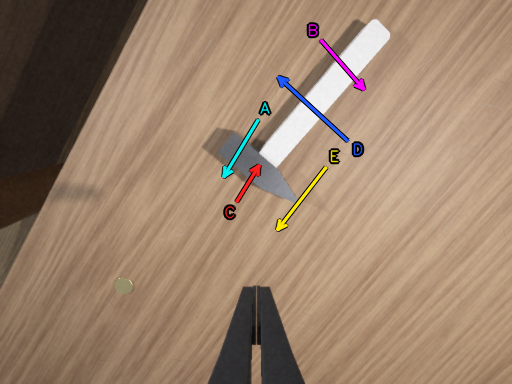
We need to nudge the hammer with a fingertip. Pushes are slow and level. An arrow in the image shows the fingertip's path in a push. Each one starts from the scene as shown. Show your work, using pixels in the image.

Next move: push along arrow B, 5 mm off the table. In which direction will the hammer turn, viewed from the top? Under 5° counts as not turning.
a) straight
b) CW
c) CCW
Center of mass: (262, 160)
Path: (321, 40) to (363, 88)
Looking along the push, its line passes 114 mm left of the center of mass.
Pushing on the left turns it clockwise.
Answer: b

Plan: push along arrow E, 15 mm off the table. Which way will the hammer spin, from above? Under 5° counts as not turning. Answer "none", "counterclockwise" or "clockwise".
Center of mass: (262, 160)
Path: (325, 167) to (278, 229)
Looking along the push, its line passes 54 mm left of the center of mass.
Pushing on the left turns it clockwise.
Answer: clockwise
